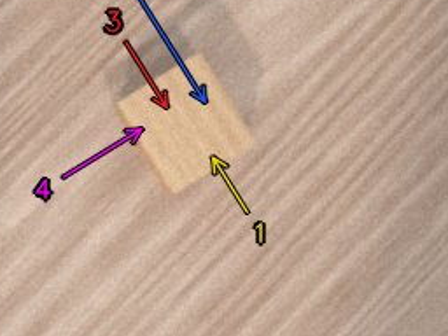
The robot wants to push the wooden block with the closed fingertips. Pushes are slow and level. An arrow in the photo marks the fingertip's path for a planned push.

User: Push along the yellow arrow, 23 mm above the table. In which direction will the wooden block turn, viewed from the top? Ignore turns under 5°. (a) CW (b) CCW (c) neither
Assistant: c
